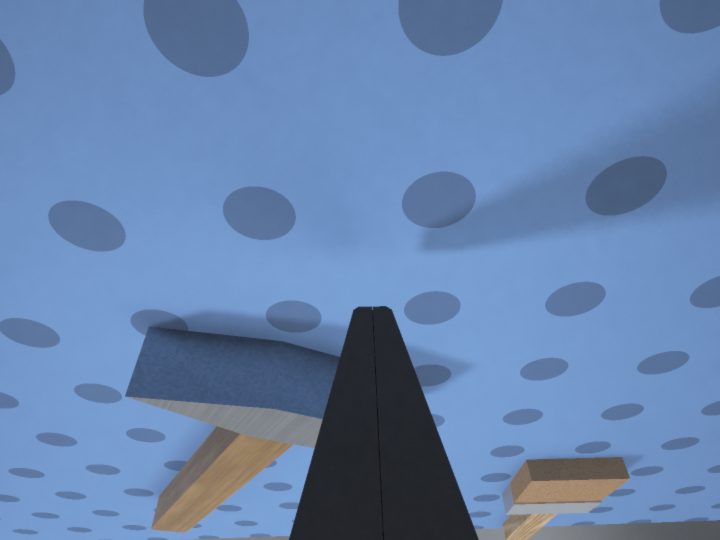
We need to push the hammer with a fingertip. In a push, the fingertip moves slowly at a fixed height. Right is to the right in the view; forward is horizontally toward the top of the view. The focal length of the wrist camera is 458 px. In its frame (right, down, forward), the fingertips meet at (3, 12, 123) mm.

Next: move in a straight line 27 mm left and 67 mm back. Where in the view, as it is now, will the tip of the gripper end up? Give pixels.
(298, 418)

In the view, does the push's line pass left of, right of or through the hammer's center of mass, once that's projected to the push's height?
Through it

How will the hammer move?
It slides along with almost no turn.

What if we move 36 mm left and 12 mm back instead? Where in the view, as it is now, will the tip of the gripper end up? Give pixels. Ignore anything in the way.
(245, 339)

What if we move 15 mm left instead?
(317, 314)

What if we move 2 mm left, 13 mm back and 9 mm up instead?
(364, 367)

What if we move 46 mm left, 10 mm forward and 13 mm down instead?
(200, 254)

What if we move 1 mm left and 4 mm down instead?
(367, 302)

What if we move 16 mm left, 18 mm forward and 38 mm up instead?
(295, 427)
